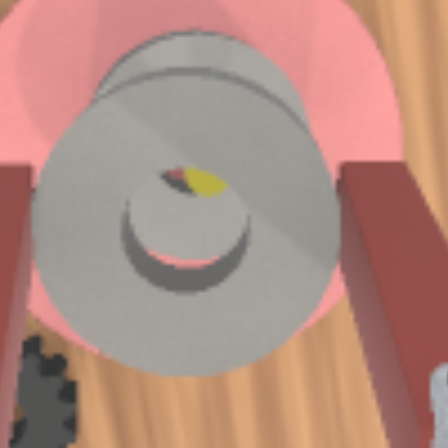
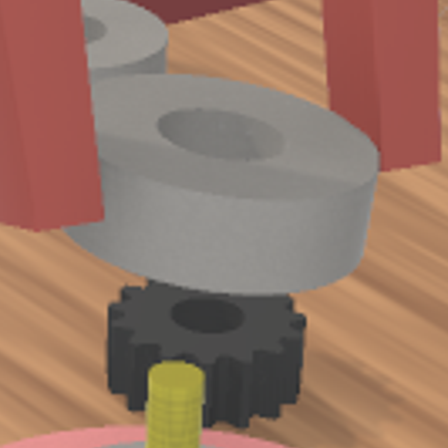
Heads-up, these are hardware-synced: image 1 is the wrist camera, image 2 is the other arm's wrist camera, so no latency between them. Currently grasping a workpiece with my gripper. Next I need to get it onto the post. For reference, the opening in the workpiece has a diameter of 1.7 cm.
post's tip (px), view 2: (176, 375)
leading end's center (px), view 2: (208, 226)
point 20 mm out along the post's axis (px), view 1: (220, 199)
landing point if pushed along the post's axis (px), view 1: (179, 181)
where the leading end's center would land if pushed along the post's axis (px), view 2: (201, 363)

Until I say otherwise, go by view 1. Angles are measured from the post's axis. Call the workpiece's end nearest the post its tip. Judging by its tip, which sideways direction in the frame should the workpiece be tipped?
Left

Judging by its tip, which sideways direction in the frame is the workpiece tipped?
Right
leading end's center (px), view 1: (188, 210)
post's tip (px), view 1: (208, 173)
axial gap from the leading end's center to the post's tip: 20 mm

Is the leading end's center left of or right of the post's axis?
left

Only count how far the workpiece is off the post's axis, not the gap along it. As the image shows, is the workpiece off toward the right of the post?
No

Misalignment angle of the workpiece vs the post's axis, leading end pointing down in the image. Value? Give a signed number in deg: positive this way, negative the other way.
0
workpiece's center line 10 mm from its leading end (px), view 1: (185, 226)
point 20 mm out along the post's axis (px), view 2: (183, 239)
